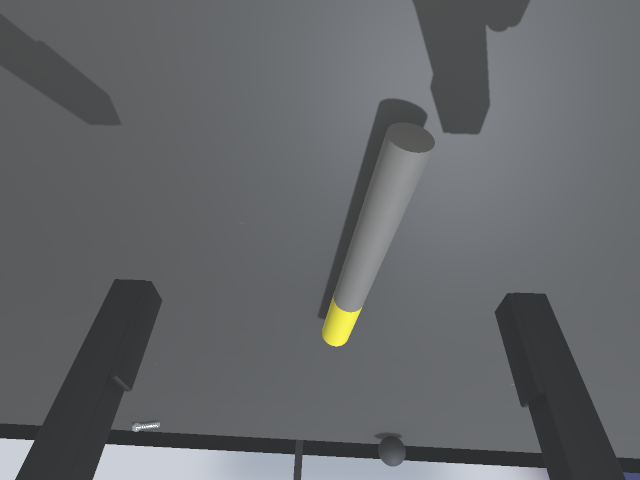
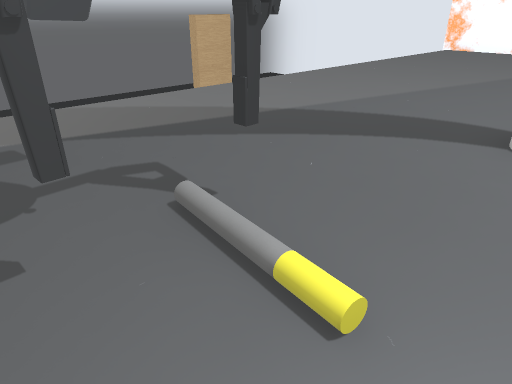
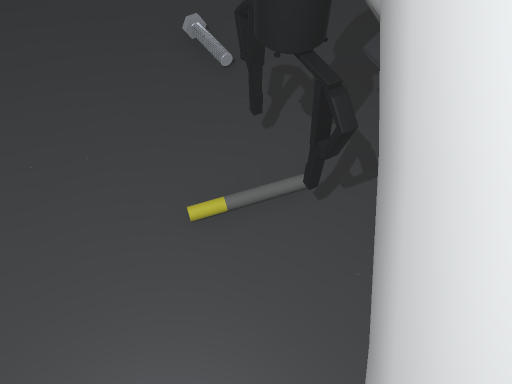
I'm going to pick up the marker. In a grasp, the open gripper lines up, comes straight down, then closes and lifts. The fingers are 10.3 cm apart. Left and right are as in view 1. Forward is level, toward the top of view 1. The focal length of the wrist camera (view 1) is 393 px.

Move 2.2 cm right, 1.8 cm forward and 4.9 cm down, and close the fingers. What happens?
It's held firmly, and lifts cleanly.
